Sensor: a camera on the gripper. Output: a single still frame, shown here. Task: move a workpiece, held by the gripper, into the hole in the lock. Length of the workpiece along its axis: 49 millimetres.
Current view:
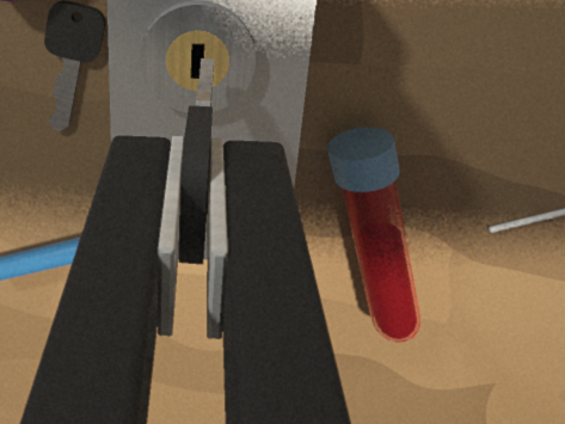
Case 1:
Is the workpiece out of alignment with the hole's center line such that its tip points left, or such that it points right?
right
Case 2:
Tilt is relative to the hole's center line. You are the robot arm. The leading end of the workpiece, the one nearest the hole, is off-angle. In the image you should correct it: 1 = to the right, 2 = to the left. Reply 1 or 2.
2
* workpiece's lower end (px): [207, 68]
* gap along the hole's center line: 5 mm
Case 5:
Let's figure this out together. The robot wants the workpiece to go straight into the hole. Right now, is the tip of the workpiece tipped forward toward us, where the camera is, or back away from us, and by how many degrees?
Forward toward us, 5.1 degrees.
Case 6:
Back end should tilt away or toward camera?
toward
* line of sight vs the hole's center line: 19.9°
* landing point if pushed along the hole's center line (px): [207, 60]
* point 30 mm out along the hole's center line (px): [194, 121]
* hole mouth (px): [197, 61]
